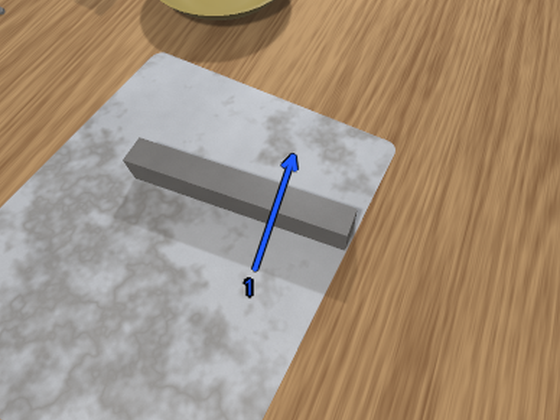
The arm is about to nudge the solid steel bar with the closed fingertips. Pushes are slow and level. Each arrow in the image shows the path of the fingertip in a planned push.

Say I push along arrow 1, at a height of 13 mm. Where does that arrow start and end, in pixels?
From [255, 269] to [293, 156]

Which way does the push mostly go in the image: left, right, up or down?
up

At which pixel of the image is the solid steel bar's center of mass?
[239, 192]

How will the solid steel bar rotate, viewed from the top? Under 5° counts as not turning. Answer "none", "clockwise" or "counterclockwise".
counterclockwise
